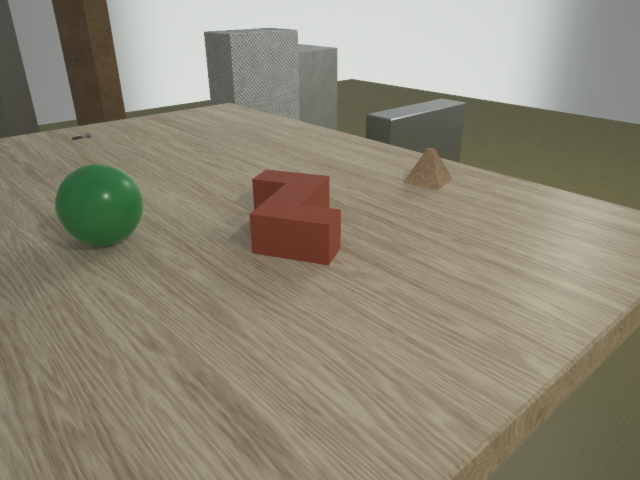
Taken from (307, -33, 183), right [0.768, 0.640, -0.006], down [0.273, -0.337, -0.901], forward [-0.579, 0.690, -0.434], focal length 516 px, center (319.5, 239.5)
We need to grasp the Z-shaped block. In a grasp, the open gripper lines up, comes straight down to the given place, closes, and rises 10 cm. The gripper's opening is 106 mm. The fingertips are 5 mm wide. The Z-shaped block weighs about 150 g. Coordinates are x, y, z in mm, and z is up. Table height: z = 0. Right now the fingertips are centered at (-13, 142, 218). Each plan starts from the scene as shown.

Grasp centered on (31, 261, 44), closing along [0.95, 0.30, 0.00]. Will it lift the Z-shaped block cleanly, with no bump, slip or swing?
No

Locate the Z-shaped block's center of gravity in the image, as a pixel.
(293, 211)

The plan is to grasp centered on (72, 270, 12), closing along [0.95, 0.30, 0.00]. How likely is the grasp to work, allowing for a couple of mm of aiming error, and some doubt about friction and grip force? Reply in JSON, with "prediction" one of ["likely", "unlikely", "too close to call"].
{"prediction": "too close to call"}

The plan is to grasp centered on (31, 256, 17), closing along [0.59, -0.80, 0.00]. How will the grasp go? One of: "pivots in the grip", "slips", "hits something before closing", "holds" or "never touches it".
hits something before closing

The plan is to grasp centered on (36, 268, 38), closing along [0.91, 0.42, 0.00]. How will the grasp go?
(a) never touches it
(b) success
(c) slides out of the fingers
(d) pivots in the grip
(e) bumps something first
a

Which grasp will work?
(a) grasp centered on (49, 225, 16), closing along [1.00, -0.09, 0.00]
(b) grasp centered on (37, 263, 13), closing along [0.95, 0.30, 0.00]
(b)

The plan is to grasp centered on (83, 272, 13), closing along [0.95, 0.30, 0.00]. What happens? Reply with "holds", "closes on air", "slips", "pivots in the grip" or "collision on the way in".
collision on the way in

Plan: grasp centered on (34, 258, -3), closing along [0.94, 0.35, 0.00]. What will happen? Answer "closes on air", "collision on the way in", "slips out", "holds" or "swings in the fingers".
collision on the way in
